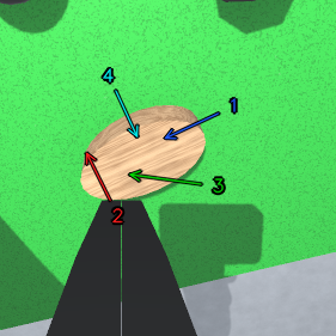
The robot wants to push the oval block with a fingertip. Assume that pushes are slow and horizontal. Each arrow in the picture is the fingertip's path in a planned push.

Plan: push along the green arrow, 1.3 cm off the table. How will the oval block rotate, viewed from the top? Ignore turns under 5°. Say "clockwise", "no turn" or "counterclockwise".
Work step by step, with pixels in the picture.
The push goes from [201, 184] to [130, 174].
In the picture, it goes mostly left.
The center of mass is at [140, 152].
The push's line passes below the center of mass.
Pushing left, below the center of mass, turns it clockwise.
Answer: clockwise
